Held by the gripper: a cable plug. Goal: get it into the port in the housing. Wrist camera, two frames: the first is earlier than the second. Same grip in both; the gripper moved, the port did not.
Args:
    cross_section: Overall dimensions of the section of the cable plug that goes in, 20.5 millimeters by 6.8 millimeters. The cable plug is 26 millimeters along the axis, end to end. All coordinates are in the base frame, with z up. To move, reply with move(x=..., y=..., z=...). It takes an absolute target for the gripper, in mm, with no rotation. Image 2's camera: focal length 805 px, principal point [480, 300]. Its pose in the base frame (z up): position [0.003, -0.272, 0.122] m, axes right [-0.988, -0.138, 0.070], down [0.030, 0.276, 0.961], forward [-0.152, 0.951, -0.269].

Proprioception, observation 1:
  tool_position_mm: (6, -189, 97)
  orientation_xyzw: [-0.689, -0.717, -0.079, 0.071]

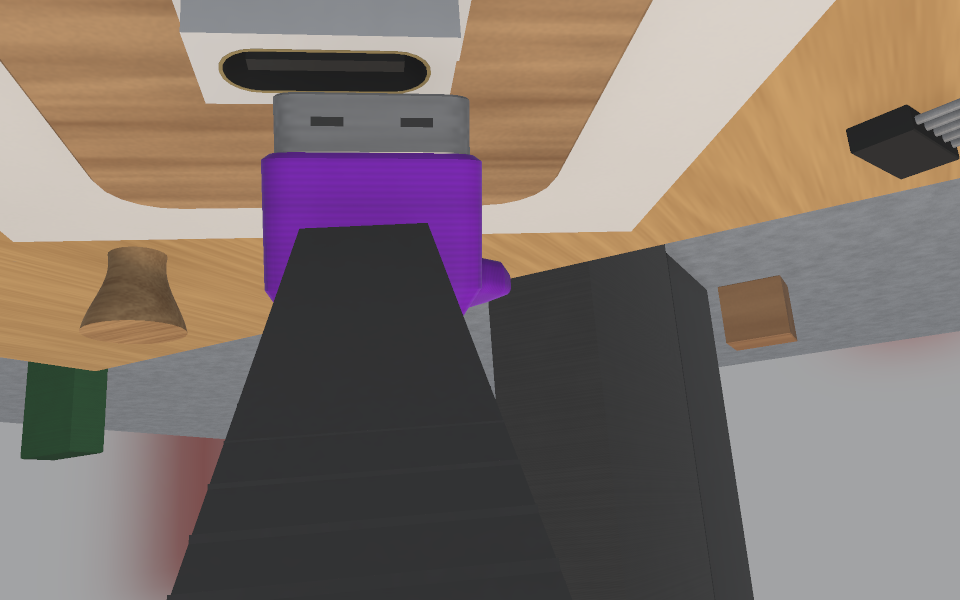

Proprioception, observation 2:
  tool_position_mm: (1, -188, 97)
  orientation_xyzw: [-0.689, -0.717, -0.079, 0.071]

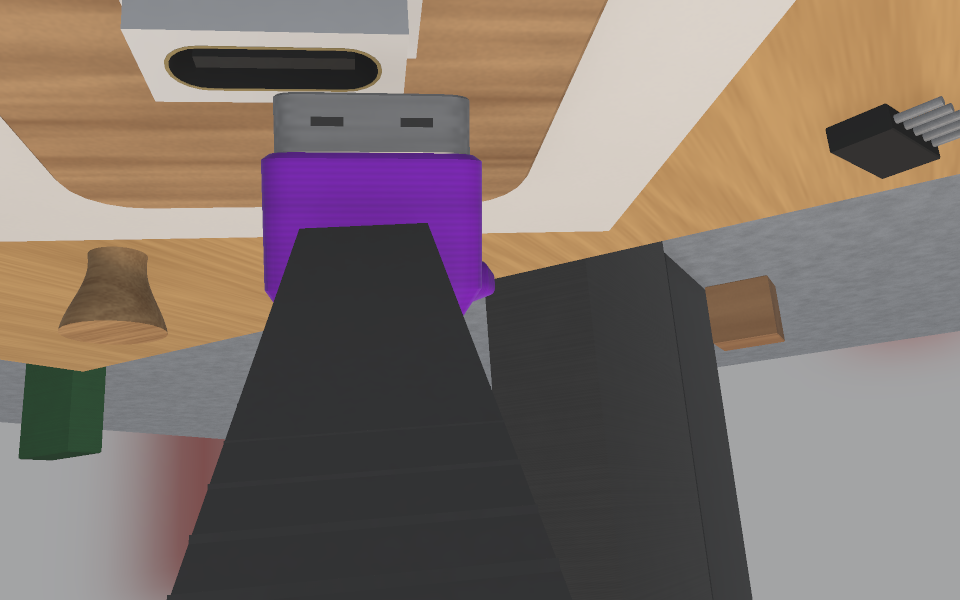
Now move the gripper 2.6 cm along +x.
move(x=27, y=-188, z=97)
